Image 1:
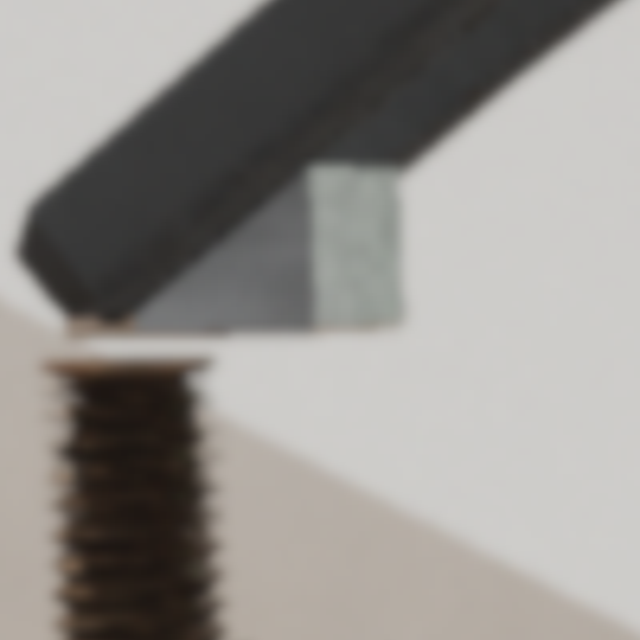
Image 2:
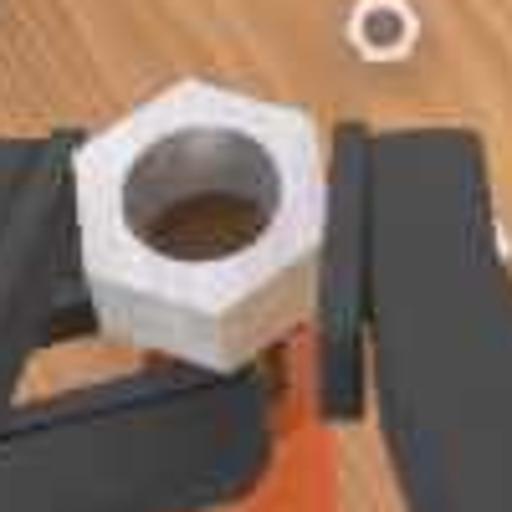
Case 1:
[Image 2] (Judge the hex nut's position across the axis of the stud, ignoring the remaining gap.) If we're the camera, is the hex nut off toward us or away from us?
toward us
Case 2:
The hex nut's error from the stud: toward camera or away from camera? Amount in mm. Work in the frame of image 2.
Toward camera, 5 mm.
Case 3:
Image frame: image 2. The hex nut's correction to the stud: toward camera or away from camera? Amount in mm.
Away from camera, 5 mm.
